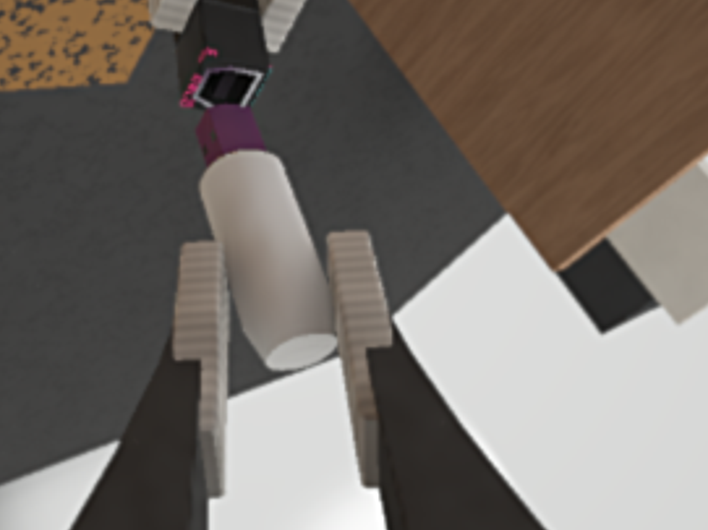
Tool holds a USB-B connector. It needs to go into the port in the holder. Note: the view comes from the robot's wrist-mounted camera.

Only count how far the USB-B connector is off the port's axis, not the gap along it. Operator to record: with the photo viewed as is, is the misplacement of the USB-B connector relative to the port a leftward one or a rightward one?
Leftward
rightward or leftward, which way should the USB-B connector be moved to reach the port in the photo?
rightward
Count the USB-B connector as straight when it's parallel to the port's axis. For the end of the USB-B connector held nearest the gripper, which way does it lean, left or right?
right
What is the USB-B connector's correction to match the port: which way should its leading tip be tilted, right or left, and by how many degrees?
Right, 9 degrees
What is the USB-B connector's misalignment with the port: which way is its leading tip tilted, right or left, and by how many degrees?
Left, 9 degrees
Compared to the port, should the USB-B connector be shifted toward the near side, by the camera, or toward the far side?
Toward the near side, 3.2 mm.
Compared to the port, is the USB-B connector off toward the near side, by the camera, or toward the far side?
Toward the far side, 3.2 mm.
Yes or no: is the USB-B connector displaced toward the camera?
No
